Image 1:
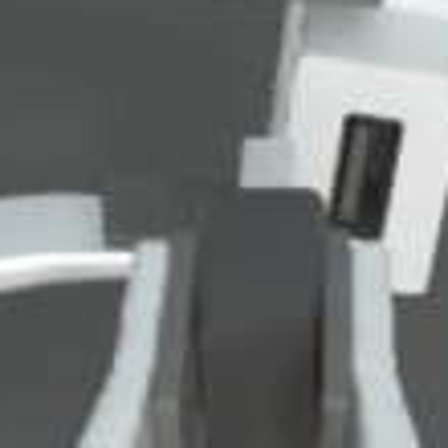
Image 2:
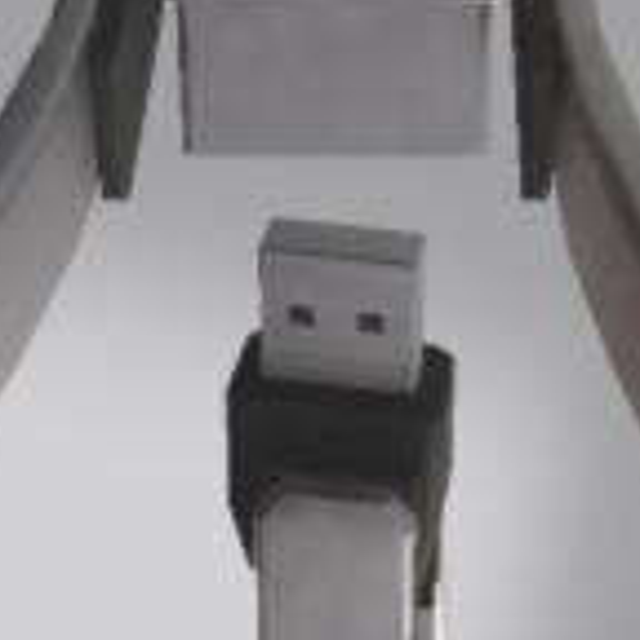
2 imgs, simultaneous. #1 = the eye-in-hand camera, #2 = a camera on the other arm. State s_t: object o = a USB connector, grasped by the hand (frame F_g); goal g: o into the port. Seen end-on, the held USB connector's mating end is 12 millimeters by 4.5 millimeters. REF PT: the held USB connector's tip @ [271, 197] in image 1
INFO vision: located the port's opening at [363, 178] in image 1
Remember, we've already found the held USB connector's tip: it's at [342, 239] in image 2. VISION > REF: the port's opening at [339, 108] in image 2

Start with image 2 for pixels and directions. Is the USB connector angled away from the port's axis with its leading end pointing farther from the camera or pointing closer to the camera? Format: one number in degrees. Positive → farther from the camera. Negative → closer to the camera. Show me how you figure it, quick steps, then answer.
Leading end at [342, 239]
20 mm back along its center line: [341, 452]
If it were straight, that would be at [346, 457]
The difference has a component of 5.9 px farther from the camera
At about 7.89 px/mm, that's 5.9 / 7.89 = 0.7 mm
Its tail end leans asin(0.7 / 20) = 2° that way, so its leading end points closer to the camera
So: -2
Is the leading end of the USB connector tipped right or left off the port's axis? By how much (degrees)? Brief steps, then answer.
Leading end at [342, 239]
20 mm back along its center line: [341, 452]
If it were straight, that would be at [346, 457]
The difference has a component of 5.2 px left
At about 12.74 px/mm, that's 5.2 / 12.74 = 0.4 mm
Its tail end leans asin(0.4 / 20) = 1° that way, so its leading end points right
So: 1° right
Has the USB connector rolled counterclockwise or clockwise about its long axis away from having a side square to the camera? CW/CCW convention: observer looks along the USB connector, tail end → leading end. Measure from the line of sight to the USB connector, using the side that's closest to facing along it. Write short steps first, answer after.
Across its leading end, its midline runs from [264, 230] to [421, 248]
Square to the camera, that would run from [262, 239] to [422, 239]
So it's rolled about 11° counterclockwise
So: Counterclockwise
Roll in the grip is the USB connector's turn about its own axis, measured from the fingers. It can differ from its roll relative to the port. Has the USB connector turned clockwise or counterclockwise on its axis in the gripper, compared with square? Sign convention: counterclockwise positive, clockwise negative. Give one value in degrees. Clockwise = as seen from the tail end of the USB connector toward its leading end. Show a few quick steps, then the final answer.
Across its leading end, its midline runs from [264, 230] to [421, 248]
Square in the fingers, that would run from [264, 230] to [421, 248]
So it's rolled about 0°
So: 0
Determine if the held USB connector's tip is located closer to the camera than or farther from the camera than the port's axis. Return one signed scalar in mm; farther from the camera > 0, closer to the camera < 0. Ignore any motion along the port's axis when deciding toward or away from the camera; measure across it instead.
-8.2
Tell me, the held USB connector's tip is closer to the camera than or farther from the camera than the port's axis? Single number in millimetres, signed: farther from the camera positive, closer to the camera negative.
-8.2
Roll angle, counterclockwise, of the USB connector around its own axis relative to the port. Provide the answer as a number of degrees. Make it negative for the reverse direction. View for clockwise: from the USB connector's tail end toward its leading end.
9
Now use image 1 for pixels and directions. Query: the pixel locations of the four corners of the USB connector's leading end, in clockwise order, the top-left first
[243, 137], [295, 137], [297, 254], [247, 254]
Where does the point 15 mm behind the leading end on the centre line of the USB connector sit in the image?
[265, 290]
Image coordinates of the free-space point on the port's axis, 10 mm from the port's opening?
[361, 233]
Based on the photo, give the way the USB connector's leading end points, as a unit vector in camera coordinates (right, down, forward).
[0.00, -0.55, 0.84]
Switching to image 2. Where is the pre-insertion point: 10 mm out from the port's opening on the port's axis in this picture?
[341, 219]
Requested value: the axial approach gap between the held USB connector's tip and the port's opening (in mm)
6.8
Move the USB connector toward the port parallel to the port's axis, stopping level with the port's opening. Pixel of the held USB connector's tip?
[341, 160]
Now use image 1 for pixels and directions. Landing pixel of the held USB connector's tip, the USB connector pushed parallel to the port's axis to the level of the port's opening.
[275, 161]
